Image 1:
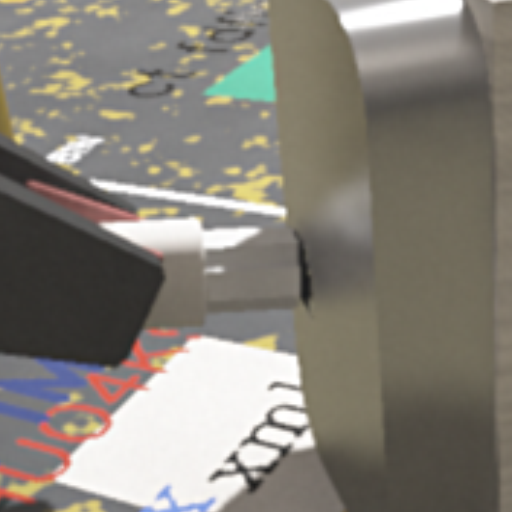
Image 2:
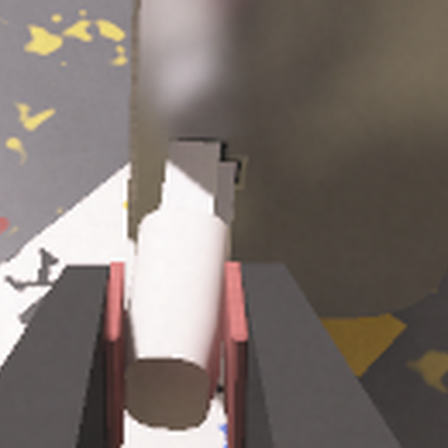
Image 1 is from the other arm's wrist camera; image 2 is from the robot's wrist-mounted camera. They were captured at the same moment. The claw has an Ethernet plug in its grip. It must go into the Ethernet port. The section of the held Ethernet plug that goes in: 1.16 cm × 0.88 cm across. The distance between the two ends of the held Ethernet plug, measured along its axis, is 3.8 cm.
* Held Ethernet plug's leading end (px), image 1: (294, 267)
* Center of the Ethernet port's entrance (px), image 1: (302, 273)
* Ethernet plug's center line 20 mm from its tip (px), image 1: (170, 274)
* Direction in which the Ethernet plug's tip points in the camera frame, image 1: [1.00, -0.06, 0.02]
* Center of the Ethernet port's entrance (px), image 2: (198, 171)
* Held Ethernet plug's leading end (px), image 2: (194, 171)
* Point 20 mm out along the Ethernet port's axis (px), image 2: (200, 290)
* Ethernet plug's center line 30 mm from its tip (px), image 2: (173, 344)
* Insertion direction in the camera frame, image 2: [0.00, -0.68, 0.73]
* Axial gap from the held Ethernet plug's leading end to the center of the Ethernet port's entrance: 0.9 mm
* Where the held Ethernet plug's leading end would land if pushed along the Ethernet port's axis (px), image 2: (194, 166)
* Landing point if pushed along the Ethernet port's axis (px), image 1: (300, 266)

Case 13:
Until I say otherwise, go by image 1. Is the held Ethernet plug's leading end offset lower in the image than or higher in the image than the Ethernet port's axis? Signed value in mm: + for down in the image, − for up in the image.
-1.2

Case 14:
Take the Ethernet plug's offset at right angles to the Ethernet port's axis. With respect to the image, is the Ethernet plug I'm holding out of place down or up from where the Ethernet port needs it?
up

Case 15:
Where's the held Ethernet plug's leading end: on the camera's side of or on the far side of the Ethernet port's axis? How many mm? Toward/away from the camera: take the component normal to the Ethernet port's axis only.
0.0 mm

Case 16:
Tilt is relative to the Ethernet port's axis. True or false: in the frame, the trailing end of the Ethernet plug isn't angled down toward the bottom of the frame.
True

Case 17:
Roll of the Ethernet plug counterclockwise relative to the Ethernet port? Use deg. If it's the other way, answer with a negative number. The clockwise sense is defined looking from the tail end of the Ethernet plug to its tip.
+2

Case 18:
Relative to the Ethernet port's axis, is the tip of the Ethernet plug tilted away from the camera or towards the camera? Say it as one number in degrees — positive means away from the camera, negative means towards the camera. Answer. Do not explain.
-3
